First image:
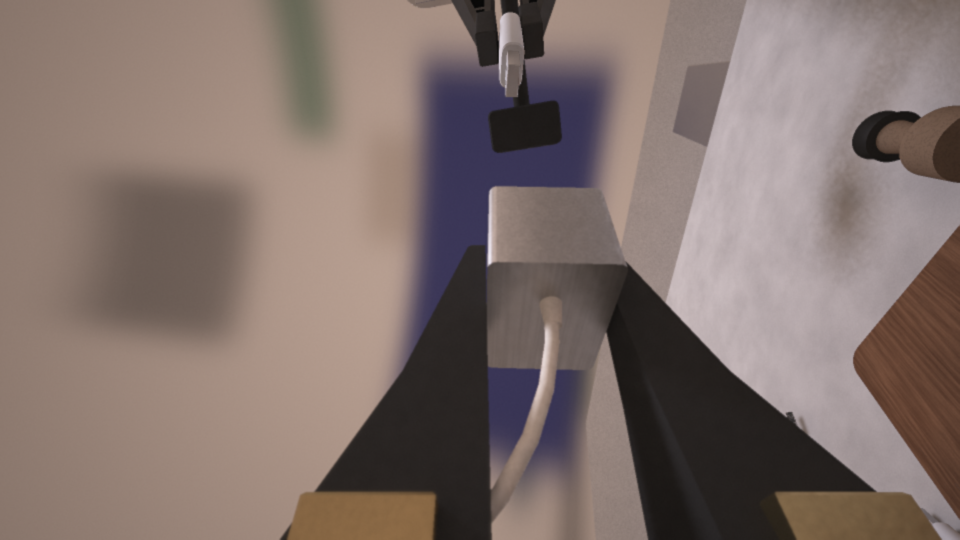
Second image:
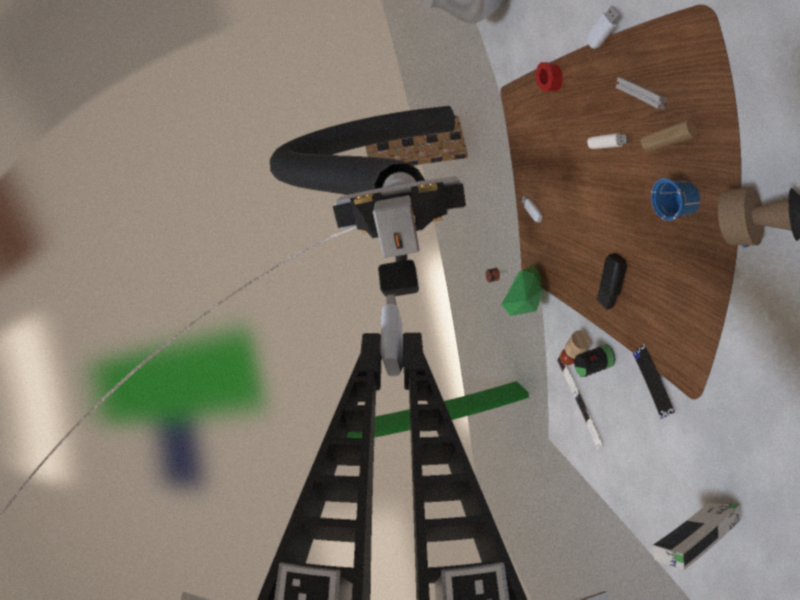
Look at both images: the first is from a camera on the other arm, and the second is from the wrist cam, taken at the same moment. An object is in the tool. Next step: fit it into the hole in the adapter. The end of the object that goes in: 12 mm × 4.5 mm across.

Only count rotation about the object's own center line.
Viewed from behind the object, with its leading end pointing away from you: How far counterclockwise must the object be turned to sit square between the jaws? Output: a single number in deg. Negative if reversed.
-10.9
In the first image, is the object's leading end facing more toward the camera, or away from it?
toward
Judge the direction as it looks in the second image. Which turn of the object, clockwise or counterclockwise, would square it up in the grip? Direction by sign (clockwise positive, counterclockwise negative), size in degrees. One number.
10.9
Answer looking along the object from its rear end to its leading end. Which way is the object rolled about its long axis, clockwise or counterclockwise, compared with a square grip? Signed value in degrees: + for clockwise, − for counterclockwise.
-10.9
